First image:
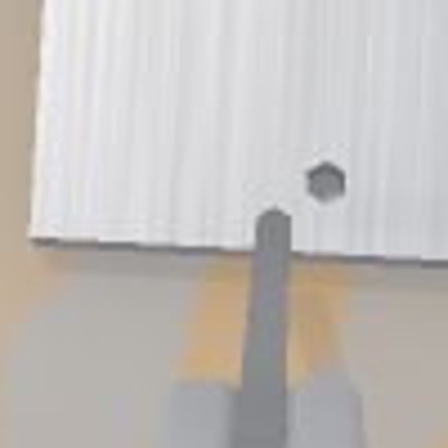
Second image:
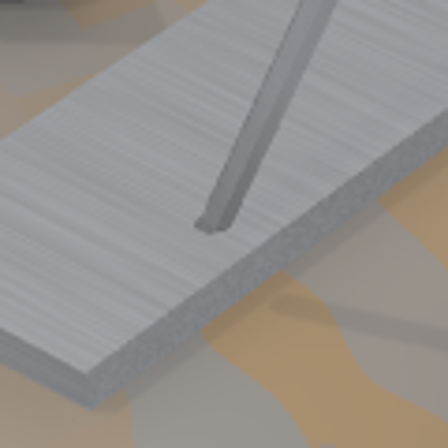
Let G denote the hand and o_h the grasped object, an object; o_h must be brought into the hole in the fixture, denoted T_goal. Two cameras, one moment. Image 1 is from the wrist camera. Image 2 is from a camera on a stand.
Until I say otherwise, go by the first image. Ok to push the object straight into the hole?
Not yet. Tilt the object's rear end 25.5° up in the image, pivoting on its tip. Turn it 3.3° clockwise, as seen from its rear end. Move the object 5.5 mm right and 5.8 mm up in the image. Then push it straight in.
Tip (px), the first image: [274, 225]
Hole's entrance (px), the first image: [326, 182]
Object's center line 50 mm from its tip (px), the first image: [262, 392]
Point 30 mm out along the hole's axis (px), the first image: [336, 116]
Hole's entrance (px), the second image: [212, 223]
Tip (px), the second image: [217, 218]
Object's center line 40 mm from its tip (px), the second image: [309, 21]
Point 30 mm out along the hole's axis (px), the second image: [195, 21]
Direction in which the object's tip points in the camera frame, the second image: [-0.34, 0.46, 0.82]
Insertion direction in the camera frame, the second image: [0.00, 0.71, 0.70]
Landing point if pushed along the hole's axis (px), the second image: [221, 262]
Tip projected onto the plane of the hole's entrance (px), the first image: [274, 236]

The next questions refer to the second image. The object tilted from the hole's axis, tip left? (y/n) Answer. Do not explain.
Yes

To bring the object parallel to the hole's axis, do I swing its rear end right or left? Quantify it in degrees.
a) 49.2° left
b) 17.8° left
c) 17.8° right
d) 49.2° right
b

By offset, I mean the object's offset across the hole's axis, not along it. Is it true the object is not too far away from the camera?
Yes

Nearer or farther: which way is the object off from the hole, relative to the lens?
Nearer
